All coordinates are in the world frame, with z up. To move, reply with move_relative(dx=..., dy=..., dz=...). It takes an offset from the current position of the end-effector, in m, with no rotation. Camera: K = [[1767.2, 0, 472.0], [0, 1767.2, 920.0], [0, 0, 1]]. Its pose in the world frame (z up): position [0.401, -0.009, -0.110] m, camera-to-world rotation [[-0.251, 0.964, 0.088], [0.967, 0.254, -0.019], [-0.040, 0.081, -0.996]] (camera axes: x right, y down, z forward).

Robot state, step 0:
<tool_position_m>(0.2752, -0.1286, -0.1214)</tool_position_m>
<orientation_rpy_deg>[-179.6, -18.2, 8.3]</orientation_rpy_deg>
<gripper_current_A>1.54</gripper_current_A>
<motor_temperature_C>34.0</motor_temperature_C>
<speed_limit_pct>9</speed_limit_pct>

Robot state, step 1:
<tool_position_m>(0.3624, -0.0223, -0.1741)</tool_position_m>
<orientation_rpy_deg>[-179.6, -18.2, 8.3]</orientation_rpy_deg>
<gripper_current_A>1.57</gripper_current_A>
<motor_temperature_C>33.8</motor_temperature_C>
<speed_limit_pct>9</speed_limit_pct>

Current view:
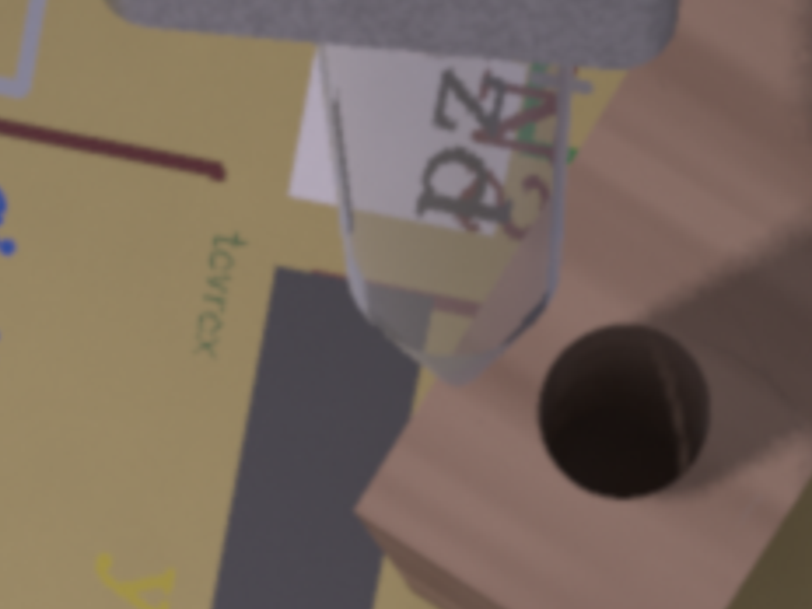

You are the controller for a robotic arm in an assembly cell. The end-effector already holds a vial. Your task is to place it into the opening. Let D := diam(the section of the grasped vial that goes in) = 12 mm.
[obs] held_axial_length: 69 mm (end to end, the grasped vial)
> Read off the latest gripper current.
1.57 A
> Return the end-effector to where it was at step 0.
move_relative(dx=-0.0872, dy=-0.1063, dz=0.0527)
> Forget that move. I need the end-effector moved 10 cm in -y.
move_relative(dx=0.0000, dy=-0.1000, dz=0.0000)
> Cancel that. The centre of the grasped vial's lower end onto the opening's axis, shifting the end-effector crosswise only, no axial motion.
move_relative(dx=-0.0038, dy=0.0105, dz=0.0000)
